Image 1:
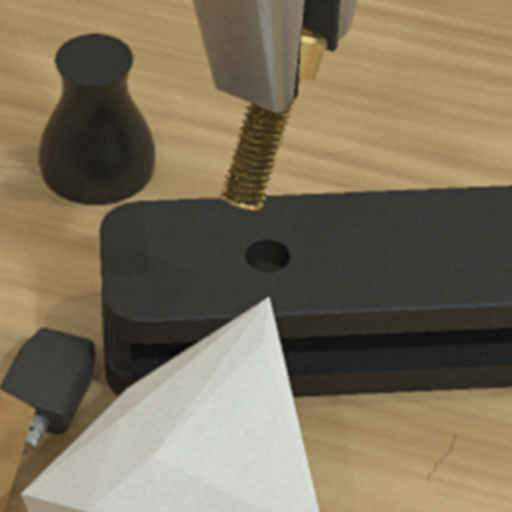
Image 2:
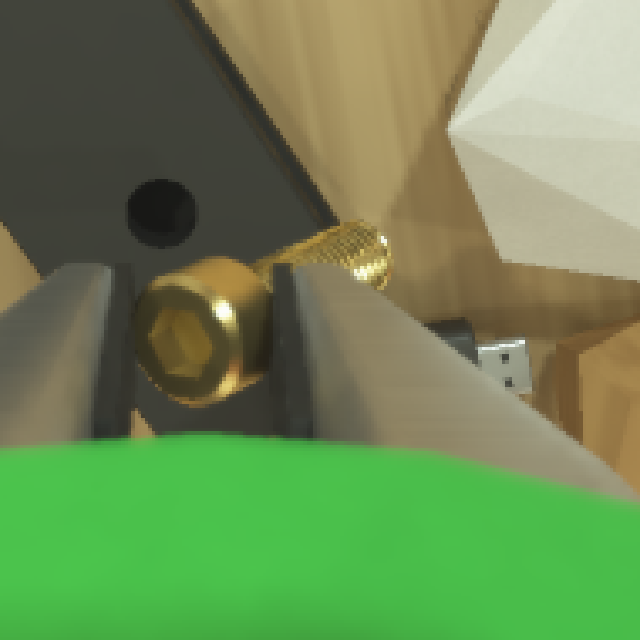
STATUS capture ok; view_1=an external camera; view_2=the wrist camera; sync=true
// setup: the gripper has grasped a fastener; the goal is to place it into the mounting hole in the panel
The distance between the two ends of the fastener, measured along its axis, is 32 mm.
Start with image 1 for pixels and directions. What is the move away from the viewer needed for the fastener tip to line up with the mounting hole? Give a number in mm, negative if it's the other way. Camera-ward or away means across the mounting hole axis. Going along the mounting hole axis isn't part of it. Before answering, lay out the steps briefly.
Image 1: leading end at (240, 202), mounting hole at (267, 255)
Image 2: leading end at (361, 256), mounting hole at (161, 213)
Let g be the gap along the axis, d the offset away from image 1's camera, and s the offset to the right in image 1
s ≈ -5.3 mm
In image 1 it looks 9.0 mm out along the axis: 0.69 g + 0.72 d + 0.01 s = 9.0
In image 2 it looks 20.8 mm across the axis (right is positive): -0.85 d - 0.53 s = 20.8
Solving: g = 35.2 mm, d = -21.2 mm
So: +21.2
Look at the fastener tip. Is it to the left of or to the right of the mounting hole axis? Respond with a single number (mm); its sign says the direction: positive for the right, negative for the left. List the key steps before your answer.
Leading end at (240, 202), mounting hole at (267, 255)
Gap along the axis ≈ 35.1 mm
Pushed straight in, it lands at (236, 337)
Its miss has a component of 28.5 px to the left
Scale that way ≈ 5.35 px/mm
Offset = 28.5 / 5.35 = 5.3 mm
So: -5.3
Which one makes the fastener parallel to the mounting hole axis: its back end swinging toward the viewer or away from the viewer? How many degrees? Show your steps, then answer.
If it were straight, the fastener would be seen about 45° from end-on
It's seen about 77° from end-on
Its back end leans 77 - 45 = 32° away from the viewer, so its leading end points toward the viewer
So: 32 degrees toward
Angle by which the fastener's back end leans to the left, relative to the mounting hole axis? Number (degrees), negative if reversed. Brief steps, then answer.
Leading end at (240, 202)
10 mm back along its center line: (256, 149)
If it were straight, that would be at (241, 161)
The difference has a component of 15.0 px to the right
At about 5.81 px/mm, that's 15.0 / 5.81 = 2.6 mm
Its back end leans asin(2.6 / 10) = 15° that way, so its leading end points to the left
So: -15
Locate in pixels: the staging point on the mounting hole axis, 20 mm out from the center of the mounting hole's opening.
(270, 180)
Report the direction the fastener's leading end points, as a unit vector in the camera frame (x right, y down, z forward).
[-0.28, 0.94, 0.19]
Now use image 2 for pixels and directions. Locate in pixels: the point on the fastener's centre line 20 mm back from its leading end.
(254, 307)
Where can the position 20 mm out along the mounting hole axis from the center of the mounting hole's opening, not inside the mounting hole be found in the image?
(158, 261)
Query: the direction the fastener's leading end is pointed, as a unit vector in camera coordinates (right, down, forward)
[0.57, -0.25, 0.78]
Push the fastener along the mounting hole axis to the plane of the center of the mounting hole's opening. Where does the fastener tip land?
(338, 172)
